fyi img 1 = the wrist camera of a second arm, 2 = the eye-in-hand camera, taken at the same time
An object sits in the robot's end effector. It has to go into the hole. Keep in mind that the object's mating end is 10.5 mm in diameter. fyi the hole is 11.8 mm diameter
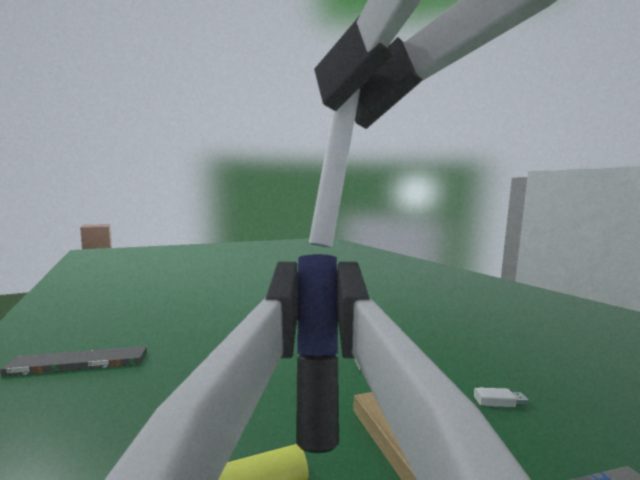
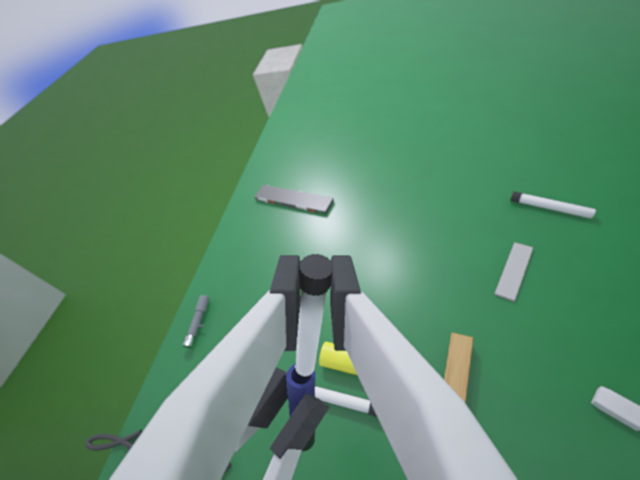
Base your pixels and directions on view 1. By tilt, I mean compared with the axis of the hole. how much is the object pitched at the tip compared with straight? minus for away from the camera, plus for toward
-5°

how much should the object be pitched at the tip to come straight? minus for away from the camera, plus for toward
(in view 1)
+5°

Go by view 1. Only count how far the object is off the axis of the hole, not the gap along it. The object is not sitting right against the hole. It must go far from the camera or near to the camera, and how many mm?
Near to the camera, by 2.0 mm.

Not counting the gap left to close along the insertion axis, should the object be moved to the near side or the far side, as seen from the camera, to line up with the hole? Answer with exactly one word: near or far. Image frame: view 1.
near

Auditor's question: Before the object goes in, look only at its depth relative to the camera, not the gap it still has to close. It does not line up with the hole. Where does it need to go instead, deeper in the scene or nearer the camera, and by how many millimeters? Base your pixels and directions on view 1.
Nearer the camera, 2.0 mm

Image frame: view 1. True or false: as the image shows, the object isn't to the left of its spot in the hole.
True

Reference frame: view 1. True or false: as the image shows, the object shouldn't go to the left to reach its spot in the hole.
False

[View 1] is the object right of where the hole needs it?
yes

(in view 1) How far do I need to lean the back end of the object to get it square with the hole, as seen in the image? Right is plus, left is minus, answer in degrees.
-10°

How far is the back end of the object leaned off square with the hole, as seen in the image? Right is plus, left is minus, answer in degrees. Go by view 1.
10°

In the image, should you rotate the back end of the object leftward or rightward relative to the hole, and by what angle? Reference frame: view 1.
Leftward, 10°
